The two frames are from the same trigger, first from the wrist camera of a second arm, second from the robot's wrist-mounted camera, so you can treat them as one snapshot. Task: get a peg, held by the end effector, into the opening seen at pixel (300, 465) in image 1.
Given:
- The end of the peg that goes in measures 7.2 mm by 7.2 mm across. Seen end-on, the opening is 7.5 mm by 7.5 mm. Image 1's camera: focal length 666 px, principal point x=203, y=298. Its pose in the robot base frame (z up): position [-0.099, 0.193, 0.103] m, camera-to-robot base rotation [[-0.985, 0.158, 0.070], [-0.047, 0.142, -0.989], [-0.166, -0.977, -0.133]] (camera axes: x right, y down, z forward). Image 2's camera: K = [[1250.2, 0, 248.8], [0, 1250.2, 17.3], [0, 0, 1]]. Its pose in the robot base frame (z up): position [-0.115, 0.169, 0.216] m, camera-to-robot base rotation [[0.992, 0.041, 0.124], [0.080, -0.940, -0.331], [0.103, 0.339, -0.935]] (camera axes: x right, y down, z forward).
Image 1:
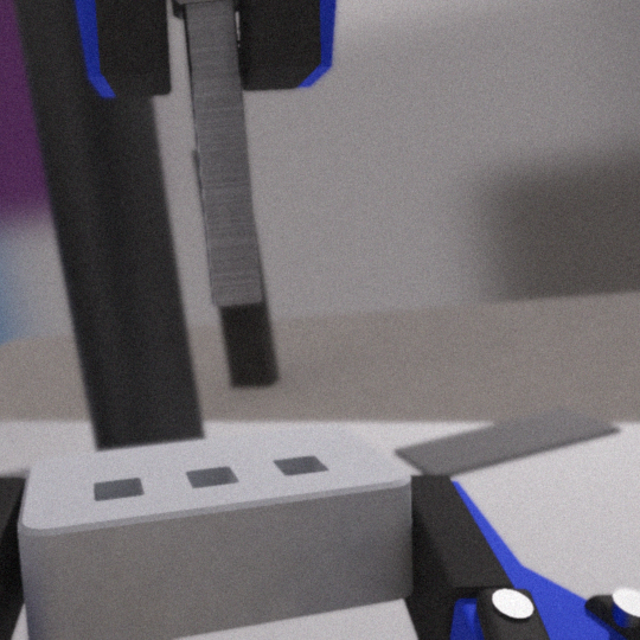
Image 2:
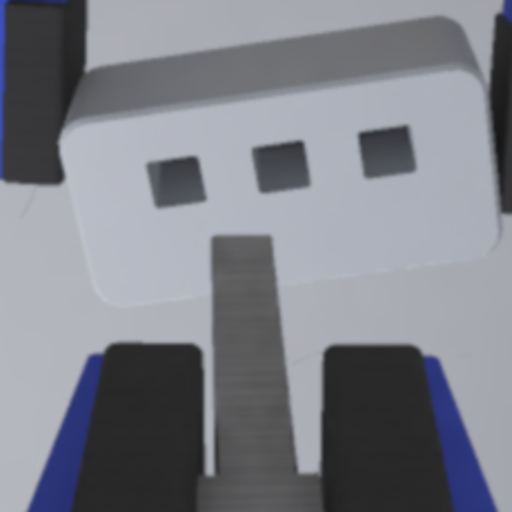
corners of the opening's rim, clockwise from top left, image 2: x=144, y=162, x=198, y=154, x=207, y=201, x=155, y=209
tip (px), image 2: x=241, y=262
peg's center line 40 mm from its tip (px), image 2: x=256, y=498
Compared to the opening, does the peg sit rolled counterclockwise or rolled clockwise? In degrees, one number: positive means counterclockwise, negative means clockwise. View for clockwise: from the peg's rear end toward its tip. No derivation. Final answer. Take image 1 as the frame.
-9
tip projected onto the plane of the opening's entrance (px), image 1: x=245, y=480
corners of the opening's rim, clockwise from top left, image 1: x=271, y=460, x=313, y=455, x=330, y=470, x=285, y=476
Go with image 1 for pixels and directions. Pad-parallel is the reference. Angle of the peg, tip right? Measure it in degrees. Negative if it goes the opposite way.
3
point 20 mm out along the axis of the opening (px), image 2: x=166, y=259
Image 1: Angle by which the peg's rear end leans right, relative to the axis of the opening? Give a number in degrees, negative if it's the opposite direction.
-2
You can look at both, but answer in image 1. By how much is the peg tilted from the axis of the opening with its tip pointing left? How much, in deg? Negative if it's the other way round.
-2
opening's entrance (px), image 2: x=176, y=182
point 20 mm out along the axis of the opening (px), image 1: x=295, y=344
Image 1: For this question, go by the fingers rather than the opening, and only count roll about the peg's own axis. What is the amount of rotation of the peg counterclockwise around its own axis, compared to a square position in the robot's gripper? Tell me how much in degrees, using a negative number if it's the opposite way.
0
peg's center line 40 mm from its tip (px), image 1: x=209, y=25
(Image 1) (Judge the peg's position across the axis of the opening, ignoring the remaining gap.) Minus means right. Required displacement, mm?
-9 mm
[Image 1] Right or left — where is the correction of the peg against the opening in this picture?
Right
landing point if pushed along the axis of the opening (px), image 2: x=244, y=151
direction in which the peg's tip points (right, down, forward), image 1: [0.10, 0.98, 0.14]
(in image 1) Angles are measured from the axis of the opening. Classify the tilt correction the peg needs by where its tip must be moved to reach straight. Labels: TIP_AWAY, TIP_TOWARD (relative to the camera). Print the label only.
TIP_TOWARD
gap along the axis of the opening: 28 mm
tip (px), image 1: x=236, y=301
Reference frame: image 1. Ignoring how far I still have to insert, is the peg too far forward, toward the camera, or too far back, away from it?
It's too far forward.
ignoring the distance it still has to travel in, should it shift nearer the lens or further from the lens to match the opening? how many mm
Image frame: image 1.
further from the lens, 6 mm
